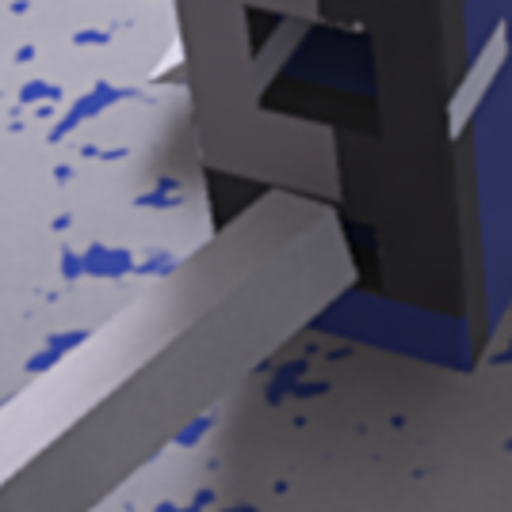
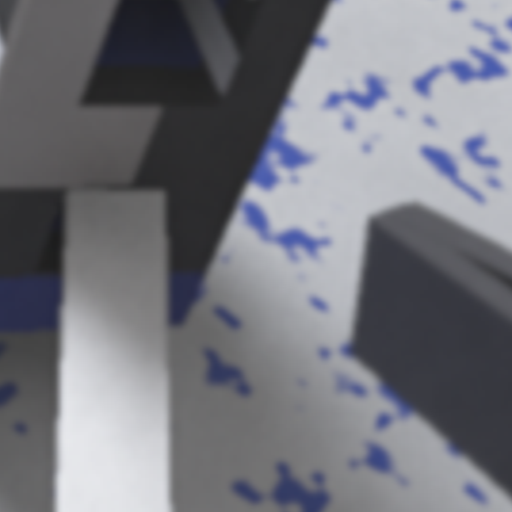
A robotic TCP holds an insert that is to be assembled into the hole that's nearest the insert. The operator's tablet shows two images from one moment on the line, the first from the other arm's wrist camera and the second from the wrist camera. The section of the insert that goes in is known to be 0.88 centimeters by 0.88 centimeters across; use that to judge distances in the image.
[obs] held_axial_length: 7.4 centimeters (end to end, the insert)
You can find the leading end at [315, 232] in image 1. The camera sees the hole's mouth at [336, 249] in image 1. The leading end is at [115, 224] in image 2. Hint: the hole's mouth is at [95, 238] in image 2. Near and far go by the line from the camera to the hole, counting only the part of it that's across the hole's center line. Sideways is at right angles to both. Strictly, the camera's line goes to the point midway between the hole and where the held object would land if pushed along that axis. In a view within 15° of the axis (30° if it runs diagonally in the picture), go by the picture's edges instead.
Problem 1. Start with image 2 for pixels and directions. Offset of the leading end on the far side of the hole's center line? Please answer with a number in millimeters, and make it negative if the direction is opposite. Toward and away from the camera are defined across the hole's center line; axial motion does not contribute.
-4.7

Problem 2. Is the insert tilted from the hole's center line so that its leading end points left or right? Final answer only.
Right

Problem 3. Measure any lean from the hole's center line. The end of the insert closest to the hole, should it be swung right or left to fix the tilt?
It should be swung left.

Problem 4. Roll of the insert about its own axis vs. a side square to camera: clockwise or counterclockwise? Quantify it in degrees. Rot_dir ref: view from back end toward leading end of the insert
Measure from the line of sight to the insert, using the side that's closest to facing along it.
0°

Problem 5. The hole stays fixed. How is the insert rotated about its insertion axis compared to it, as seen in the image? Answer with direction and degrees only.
counterclockwise 16 degrees

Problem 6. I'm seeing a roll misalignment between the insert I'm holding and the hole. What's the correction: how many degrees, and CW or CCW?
16° CW

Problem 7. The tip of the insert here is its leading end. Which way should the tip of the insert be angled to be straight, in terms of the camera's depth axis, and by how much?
Toward the camera, 9°

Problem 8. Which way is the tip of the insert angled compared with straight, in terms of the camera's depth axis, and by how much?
Away from the camera, 9°
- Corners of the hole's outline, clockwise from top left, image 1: [288, 204], [375, 227], [382, 294], [298, 271]
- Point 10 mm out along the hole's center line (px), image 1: [291, 319]
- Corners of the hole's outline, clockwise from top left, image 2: [61, 203], [157, 202], [128, 271], [34, 274]
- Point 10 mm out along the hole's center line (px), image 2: [125, 318]
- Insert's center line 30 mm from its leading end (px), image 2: [113, 480]
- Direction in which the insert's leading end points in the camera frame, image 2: [0.03, -0.68, 0.73]
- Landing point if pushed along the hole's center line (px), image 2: [107, 201]
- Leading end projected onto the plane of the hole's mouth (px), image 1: [328, 212]
